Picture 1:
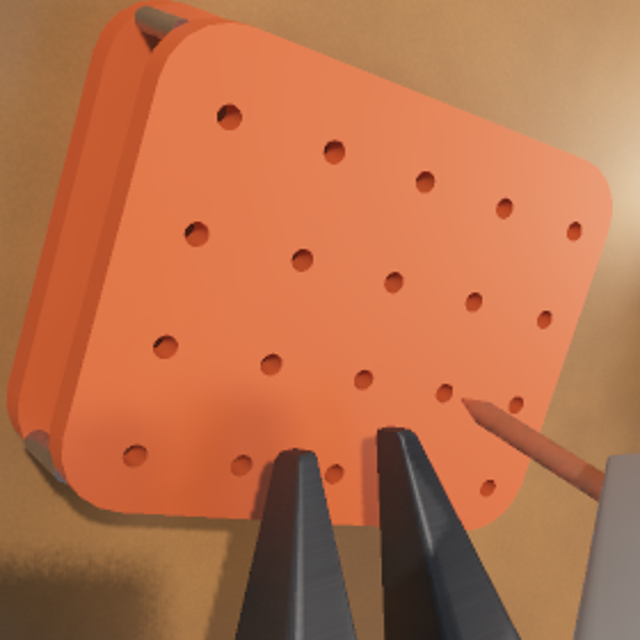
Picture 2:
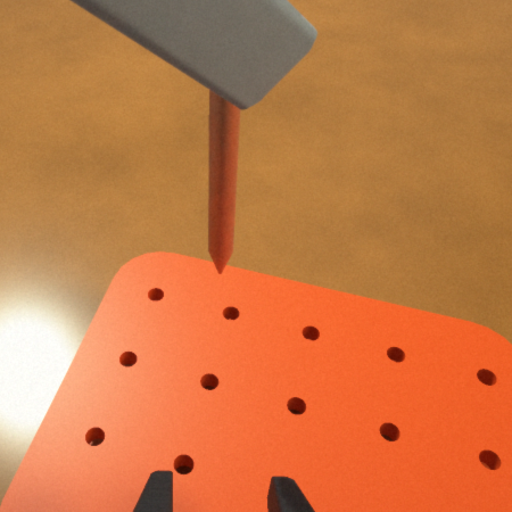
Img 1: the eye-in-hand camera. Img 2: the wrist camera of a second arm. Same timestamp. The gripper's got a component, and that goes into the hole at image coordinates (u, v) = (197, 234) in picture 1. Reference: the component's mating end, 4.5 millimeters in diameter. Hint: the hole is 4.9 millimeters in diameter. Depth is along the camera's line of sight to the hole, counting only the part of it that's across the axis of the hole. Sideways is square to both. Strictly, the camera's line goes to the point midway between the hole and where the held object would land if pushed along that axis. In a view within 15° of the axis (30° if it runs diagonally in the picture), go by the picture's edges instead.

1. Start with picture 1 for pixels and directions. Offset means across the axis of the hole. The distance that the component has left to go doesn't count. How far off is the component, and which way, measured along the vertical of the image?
2 mm toward the bottom
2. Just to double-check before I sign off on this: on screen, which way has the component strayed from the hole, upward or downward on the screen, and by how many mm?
Downward, 2 mm
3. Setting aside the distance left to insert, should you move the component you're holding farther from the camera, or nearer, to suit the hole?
Nearer
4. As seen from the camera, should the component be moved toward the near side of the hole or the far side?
near
